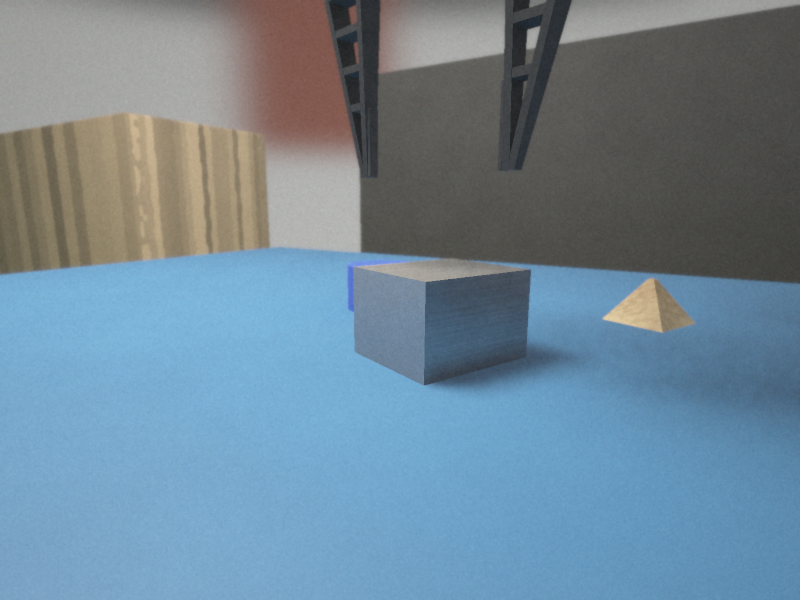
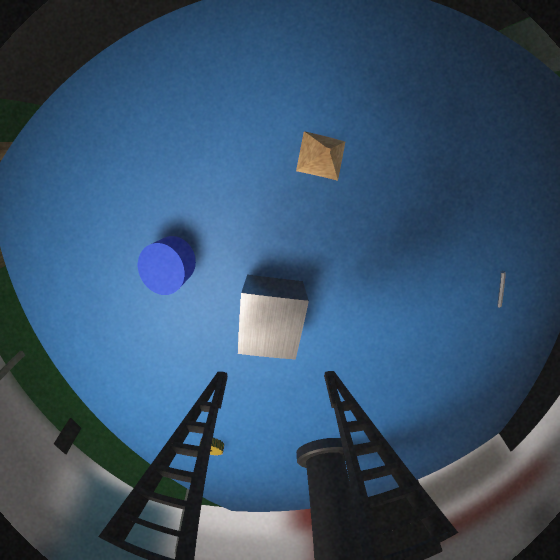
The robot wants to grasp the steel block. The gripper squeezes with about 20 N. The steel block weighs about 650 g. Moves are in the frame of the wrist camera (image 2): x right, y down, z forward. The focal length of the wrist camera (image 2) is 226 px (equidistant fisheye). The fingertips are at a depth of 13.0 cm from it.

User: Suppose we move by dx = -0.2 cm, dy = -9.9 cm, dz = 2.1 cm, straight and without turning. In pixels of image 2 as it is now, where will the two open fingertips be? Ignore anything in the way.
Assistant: (230, 220) and (317, 220)

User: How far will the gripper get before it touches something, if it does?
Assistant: All the way
